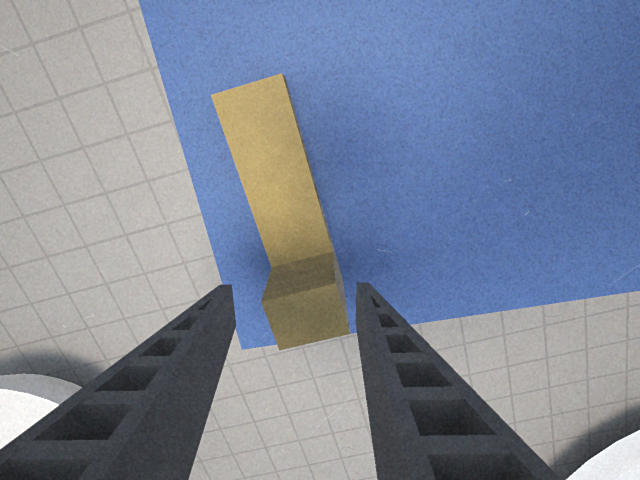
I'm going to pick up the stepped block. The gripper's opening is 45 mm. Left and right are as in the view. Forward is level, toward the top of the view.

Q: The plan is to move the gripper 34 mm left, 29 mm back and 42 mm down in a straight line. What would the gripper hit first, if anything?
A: The stepped block
